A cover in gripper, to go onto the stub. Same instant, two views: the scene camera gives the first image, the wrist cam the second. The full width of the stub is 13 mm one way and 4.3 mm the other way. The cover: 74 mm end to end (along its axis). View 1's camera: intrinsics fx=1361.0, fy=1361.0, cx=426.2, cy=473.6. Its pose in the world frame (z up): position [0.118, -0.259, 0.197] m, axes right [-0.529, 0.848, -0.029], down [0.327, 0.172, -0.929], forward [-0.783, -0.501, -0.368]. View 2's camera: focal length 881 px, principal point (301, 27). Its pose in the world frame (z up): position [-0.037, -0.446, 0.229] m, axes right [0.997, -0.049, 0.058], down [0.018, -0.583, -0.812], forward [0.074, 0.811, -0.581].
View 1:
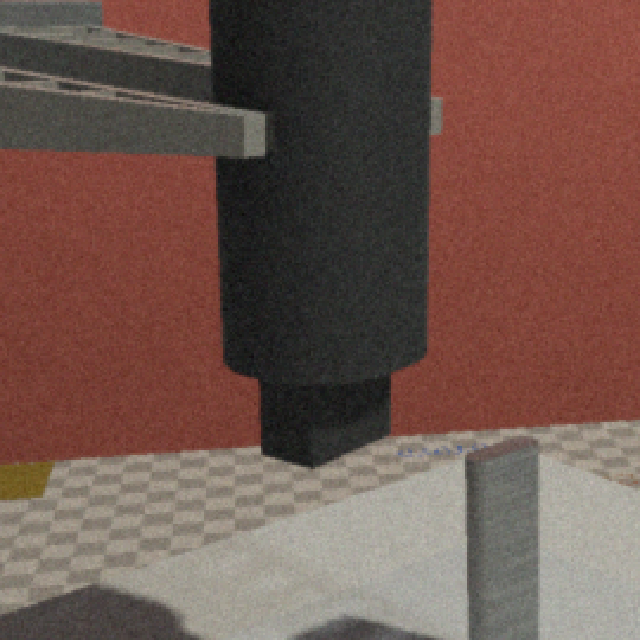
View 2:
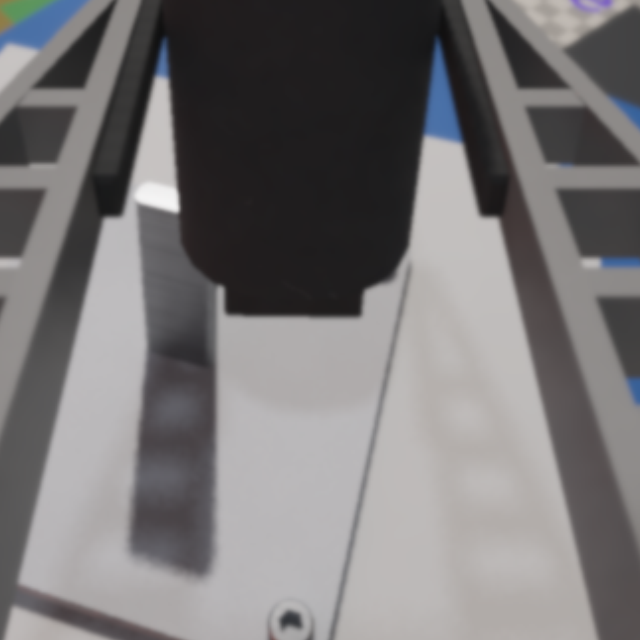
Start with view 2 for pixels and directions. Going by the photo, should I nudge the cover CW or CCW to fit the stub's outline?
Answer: Nudge it 15° CW.

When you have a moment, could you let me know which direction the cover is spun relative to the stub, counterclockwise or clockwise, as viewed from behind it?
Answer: Counterclockwise

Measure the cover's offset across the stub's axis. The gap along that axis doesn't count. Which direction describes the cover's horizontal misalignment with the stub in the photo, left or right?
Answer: Right

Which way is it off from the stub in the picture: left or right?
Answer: Right

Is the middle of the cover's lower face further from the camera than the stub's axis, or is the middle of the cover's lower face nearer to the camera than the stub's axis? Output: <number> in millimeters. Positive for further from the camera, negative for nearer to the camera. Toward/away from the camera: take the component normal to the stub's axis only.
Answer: -19.1

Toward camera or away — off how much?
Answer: 19.1 mm toward the camera.

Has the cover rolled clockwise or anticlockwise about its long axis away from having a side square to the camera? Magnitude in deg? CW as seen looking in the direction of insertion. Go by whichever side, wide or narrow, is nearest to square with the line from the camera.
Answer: Anticlockwise, 1°

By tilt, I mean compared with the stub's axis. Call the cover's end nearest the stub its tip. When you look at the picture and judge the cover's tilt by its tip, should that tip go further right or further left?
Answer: The tip should go further left.

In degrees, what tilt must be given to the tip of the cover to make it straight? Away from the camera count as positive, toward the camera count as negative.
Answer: +2°

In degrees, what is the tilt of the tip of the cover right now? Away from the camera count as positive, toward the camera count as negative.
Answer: -2°

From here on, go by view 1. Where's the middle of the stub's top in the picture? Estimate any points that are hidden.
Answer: (502, 448)

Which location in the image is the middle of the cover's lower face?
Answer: (327, 445)

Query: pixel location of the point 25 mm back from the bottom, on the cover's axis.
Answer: (325, 272)

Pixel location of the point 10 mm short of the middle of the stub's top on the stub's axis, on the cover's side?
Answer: (502, 383)

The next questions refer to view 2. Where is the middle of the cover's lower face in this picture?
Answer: (293, 289)

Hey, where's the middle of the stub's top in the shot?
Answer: (176, 200)

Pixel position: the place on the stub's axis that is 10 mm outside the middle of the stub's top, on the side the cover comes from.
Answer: (174, 153)

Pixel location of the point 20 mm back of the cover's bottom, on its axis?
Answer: (296, 182)

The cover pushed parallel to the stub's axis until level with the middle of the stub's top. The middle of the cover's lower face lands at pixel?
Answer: (292, 302)

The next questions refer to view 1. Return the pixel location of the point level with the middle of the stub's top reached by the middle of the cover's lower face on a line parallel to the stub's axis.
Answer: (328, 464)

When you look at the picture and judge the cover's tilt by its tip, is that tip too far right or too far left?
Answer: The tip is too far left.
